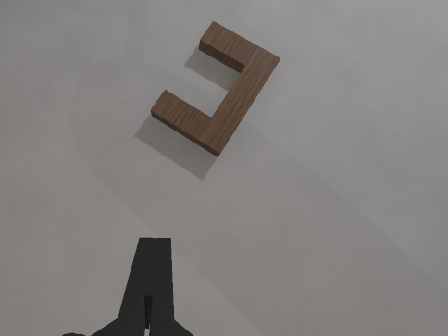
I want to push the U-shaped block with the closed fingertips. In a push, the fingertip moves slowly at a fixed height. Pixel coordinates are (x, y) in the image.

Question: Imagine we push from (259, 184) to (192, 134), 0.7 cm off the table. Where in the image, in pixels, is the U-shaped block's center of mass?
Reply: (221, 91)

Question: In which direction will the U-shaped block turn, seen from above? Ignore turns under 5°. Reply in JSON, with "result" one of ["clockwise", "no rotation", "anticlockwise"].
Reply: {"result": "clockwise"}
